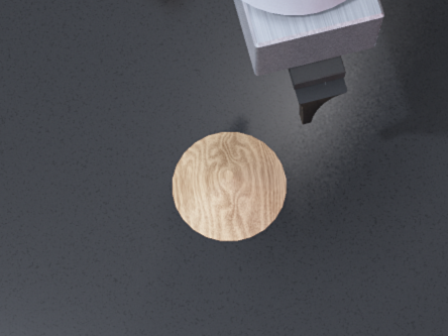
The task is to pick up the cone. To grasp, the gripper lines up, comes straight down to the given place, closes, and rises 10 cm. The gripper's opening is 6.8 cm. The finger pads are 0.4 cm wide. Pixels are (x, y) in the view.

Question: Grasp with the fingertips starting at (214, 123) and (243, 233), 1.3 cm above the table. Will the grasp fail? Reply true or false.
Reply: true
